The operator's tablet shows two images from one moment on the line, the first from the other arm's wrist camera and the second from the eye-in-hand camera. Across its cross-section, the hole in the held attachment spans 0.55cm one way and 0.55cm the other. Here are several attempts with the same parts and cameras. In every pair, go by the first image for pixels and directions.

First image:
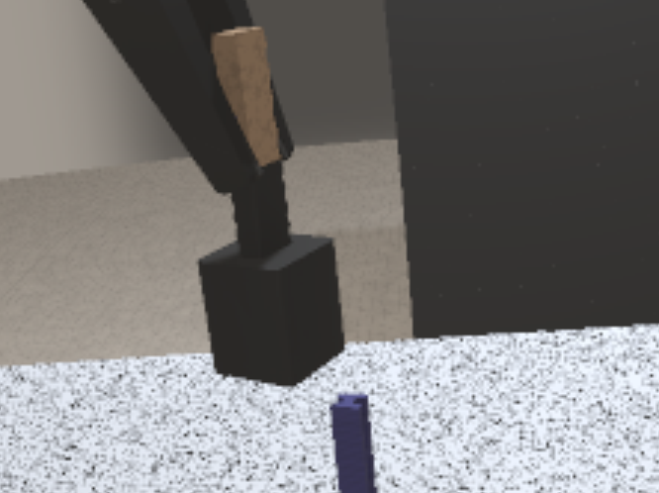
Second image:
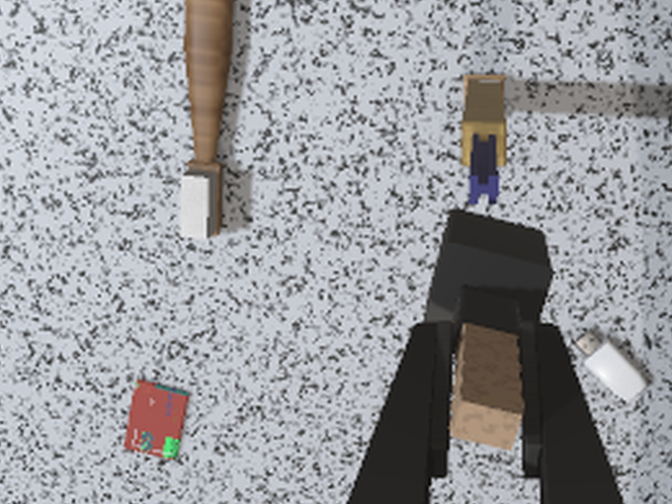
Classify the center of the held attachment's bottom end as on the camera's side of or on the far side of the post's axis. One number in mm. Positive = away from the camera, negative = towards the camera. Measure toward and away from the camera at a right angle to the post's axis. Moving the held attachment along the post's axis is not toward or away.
+4

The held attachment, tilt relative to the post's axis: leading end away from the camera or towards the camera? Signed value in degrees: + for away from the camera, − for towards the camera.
0

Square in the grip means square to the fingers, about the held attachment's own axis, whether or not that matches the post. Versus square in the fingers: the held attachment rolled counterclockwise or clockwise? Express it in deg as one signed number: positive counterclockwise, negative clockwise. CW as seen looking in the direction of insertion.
-14

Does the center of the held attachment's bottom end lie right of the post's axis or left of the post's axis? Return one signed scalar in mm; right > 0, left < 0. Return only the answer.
-11

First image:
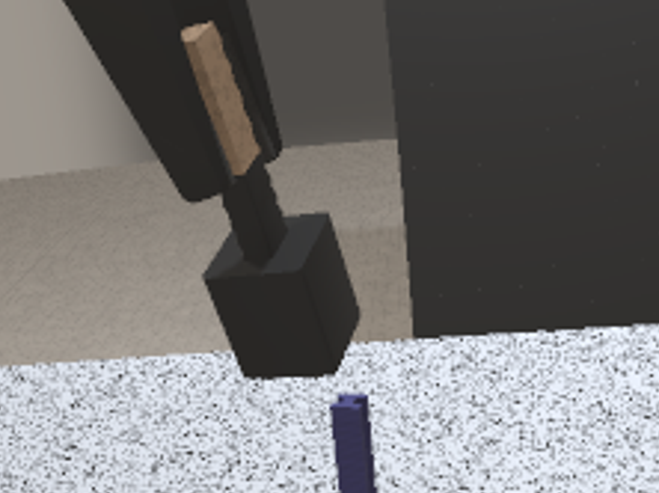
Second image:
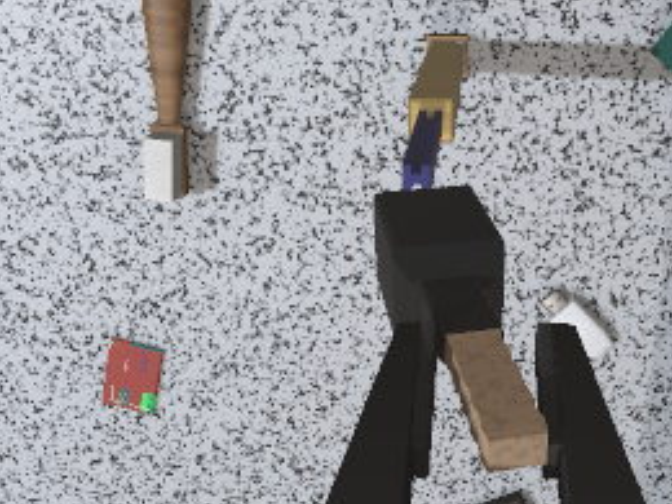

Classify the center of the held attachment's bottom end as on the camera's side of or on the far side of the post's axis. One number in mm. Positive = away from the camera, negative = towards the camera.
0

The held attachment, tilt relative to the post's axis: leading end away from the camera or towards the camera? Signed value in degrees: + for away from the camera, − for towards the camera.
+12

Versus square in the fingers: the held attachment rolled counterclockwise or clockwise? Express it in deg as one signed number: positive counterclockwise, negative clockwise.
-1

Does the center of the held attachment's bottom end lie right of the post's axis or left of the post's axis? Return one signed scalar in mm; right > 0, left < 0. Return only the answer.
-7
